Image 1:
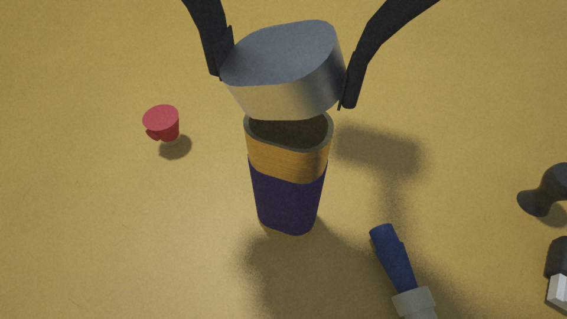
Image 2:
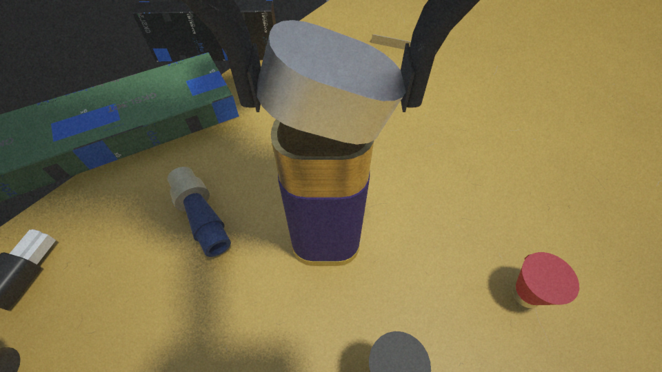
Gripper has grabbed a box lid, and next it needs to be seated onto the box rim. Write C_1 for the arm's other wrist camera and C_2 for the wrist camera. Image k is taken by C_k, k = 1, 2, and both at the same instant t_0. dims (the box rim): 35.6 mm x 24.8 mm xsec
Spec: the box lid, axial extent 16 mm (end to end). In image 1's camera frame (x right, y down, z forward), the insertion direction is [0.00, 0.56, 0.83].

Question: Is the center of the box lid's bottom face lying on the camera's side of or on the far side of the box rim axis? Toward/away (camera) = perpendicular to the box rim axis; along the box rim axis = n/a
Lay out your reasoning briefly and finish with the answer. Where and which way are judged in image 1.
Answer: Image 1: lower end at (291, 89), box rim at (288, 122)
Image 2: lower end at (321, 104), box rim at (322, 131)
Let g be the gap along the axis, d the offset away from image 1's camera, and s the offset to the right in image 1
s ≈ 1.0 mm
In image 1 it looks 12.0 mm out along the axis: 0.66 g + 0.75 d = 12.0
In image 2 it looks 8.0 mm out along the axis: 0.68 g - 0.7 d - 0.2 s = 8.0
Solving: g = 15.0 mm, d = 2.8 mm
Answer: Far side

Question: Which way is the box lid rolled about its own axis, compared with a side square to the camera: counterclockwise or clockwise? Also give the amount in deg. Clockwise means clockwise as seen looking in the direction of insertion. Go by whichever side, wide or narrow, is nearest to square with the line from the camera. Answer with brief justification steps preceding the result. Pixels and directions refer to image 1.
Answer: Across its lower end, its midline runs from (246, 91) to (346, 86)
Square to the camera, that would run from (243, 114) to (343, 62)
So it's rolled about 36° clockwise
Answer: 36 deg clockwise

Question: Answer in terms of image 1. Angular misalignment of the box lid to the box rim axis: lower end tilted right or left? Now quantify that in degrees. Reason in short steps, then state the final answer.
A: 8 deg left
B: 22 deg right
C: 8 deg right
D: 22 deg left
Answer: Lower end at (291, 89)
10 mm back along its center line: (281, 67)
If it were straight, that would be at (292, 66)
The difference has a component of 11.3 px left
At about 3.03 px/mm, that's 11.3 / 3.03 = 3.7 mm
Its upper end leans asin(3.7 / 10) = 22° that way, so its lower end points right
Answer: B

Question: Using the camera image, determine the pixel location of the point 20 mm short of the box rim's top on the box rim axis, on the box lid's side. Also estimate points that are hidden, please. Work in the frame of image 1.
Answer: (289, 83)

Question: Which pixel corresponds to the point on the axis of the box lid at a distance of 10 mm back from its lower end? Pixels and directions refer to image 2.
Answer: (333, 77)

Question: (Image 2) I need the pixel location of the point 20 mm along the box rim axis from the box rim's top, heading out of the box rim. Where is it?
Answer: (321, 85)

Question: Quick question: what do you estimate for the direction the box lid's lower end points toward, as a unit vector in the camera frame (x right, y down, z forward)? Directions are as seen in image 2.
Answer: [-0.36, 0.61, 0.71]

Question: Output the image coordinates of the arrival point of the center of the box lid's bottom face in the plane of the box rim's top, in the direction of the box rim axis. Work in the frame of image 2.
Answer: (322, 138)

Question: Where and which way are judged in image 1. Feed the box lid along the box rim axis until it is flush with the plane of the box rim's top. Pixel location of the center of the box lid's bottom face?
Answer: (291, 117)
